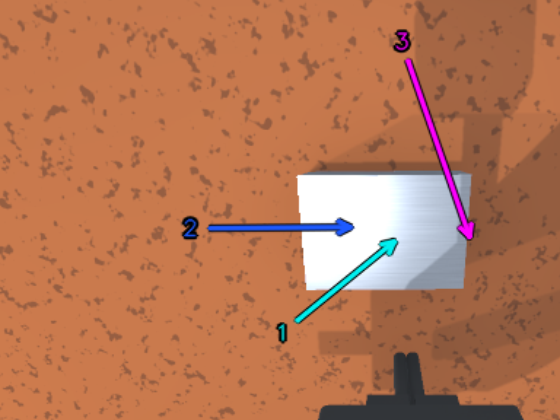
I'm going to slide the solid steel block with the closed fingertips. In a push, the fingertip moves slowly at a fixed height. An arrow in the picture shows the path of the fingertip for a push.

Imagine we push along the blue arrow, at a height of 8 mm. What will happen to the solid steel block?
It slides along with almost no turn.

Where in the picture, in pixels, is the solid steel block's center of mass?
[384, 228]

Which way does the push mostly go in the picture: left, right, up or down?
right

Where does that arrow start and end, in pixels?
From [210, 228] to [350, 227]
